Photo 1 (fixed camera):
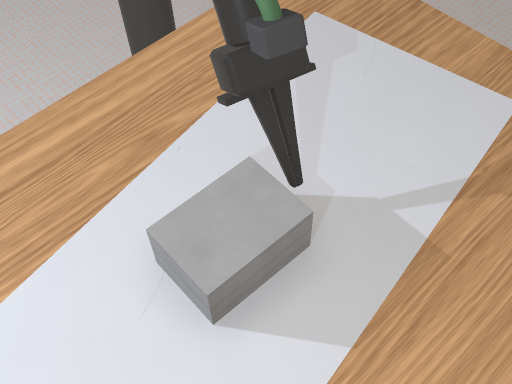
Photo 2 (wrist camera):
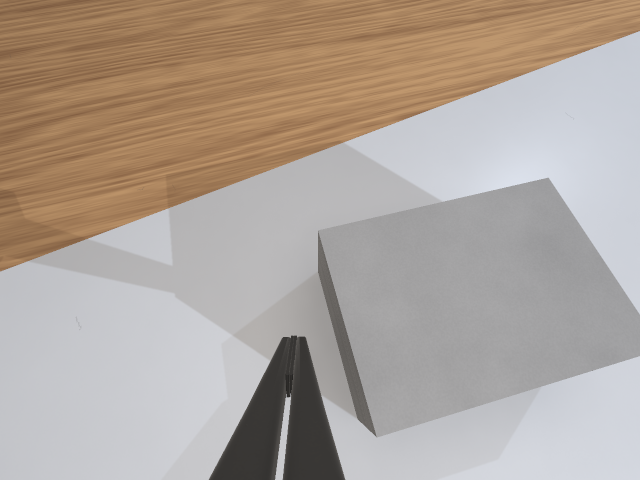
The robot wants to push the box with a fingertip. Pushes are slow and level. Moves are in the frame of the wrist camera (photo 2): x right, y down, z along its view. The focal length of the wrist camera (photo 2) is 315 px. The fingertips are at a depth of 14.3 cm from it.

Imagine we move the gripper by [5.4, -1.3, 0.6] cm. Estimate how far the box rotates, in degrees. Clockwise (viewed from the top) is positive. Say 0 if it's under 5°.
0

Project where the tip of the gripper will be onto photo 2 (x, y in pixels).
[408, 312]

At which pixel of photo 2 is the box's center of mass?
[450, 301]
